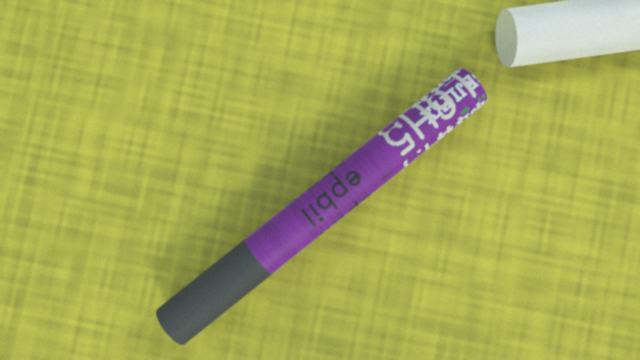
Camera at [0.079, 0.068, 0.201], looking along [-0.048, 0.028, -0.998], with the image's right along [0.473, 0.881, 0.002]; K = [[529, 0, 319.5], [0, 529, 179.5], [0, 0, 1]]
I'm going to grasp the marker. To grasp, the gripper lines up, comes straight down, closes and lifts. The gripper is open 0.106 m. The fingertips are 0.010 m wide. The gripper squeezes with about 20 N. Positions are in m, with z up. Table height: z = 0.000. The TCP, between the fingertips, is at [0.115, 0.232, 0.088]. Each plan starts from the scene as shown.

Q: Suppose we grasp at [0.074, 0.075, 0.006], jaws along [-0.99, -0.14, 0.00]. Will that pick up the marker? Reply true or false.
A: true

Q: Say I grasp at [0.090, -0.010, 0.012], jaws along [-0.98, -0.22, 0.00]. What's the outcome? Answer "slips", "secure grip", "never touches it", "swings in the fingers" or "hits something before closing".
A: never touches it

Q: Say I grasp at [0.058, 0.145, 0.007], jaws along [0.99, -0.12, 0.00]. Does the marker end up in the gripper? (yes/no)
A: no

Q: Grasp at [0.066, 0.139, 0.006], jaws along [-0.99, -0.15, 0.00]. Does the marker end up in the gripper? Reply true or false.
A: true

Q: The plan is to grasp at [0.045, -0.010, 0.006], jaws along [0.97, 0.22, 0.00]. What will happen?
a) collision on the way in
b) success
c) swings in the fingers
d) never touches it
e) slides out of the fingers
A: a

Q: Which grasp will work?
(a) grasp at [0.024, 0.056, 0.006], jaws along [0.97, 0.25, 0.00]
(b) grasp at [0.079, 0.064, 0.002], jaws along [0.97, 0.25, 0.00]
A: (b)

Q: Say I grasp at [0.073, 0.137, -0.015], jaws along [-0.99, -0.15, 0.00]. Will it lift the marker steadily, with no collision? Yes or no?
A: No
